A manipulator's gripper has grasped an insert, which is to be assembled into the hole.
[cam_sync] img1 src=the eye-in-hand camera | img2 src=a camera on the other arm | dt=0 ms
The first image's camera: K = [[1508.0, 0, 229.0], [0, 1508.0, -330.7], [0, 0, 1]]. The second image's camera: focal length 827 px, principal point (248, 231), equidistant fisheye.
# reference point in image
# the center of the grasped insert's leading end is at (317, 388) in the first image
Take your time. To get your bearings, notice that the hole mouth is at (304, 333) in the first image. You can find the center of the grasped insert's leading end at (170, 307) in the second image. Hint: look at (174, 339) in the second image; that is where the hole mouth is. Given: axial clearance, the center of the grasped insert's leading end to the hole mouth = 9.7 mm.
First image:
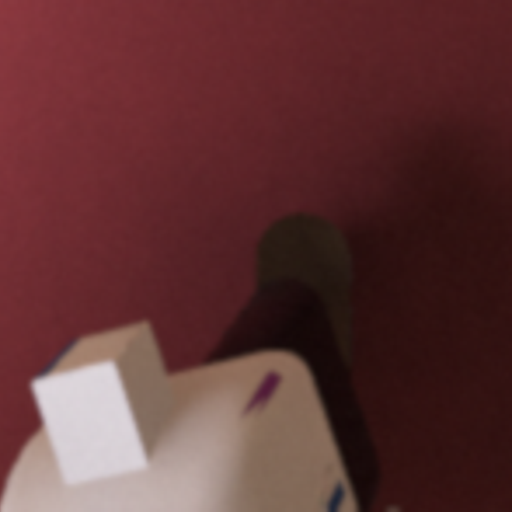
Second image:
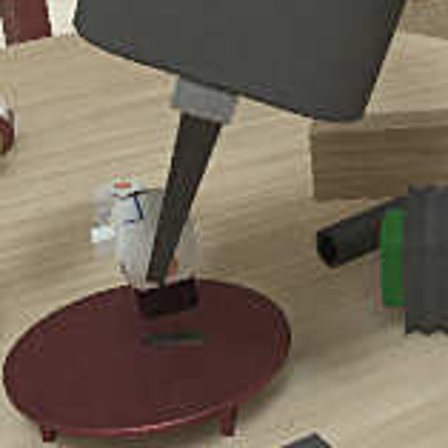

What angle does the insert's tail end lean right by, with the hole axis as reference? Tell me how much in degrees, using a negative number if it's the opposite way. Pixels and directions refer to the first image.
-17
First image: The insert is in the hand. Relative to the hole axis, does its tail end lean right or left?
left
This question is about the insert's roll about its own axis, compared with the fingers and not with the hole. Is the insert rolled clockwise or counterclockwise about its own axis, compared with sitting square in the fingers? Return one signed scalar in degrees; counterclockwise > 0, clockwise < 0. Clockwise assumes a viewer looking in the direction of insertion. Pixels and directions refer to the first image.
20
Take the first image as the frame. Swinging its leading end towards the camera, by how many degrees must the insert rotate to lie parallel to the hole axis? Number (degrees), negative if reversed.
-2
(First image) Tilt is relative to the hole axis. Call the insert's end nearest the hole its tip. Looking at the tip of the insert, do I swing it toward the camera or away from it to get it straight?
Away
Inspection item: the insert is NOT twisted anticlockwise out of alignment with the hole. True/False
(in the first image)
False
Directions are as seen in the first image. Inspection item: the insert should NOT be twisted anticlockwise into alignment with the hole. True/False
True
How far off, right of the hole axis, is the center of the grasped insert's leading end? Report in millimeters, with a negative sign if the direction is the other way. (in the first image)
0.8
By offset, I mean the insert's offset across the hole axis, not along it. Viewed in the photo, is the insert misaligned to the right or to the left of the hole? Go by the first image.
Right
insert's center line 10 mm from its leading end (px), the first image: (278, 458)
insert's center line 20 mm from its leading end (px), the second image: (158, 252)
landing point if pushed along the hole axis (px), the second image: (175, 337)
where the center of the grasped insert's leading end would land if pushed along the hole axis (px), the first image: (313, 334)
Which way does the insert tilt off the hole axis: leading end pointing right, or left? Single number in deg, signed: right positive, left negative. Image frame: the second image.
2
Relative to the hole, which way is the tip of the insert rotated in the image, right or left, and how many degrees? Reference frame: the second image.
Right, 2 degrees
